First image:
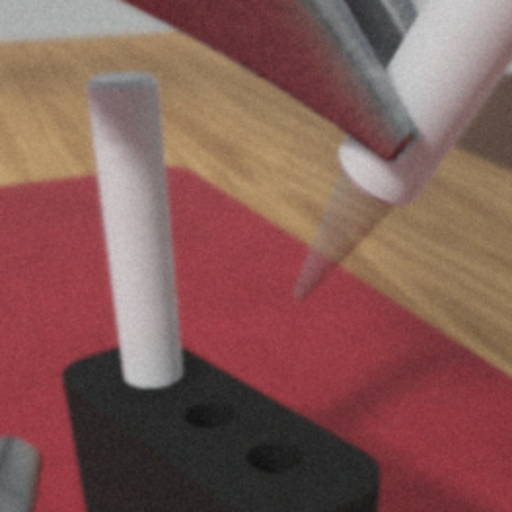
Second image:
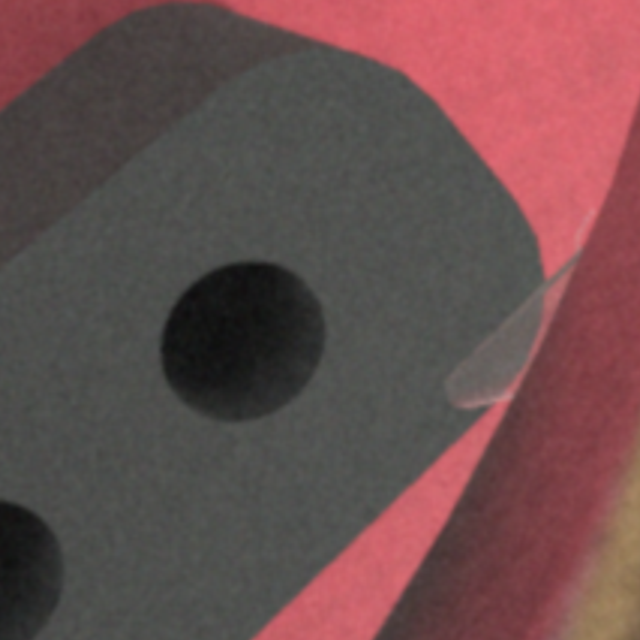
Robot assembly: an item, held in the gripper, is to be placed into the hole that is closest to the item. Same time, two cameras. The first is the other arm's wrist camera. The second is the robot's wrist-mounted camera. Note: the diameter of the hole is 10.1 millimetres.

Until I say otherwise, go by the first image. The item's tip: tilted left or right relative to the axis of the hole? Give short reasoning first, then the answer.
Tip at (298, 296)
30 mm back along its center line: (412, 120)
If it were straight, that would be at (299, 70)
The difference has a component of 110.4 px right
At about 7.92 px/mm, that's 110.4 / 7.92 = 13.9 mm
Its back end leans asin(13.9 / 30) = 28° that way, so its tip points left
Answer: left

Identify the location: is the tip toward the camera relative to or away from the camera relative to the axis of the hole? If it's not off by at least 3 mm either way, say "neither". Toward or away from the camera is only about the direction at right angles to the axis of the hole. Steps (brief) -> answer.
The first image: tip at (298, 296), hole at (275, 457)
The second image: tip at (460, 390), hole at (244, 341)
Let g be the gap along the axis, d the offset away from the first image's camera, and s the offset to the right in the first image
s ≈ 3.9 mm
In the first image it looks 24.0 mm out along the axis: 0.86 g + 0.52 d - 0.01 s = 24.0
In the second image it looks 9.3 mm out along the axis: 0.32 g - 0.64 d - 0.7 s = 9.3
Solving: g = 30.2 mm, d = -3.7 mm
Answer: toward

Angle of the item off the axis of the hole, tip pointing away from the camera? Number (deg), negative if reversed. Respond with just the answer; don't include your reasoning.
18
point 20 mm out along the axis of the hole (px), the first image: (273, 350)
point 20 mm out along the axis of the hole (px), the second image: (333, 425)
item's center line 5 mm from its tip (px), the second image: (516, 360)
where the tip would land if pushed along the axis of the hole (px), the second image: (301, 272)
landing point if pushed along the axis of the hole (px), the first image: (298, 467)

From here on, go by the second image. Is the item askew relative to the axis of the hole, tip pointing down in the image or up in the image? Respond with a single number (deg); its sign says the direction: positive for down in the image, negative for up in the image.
27
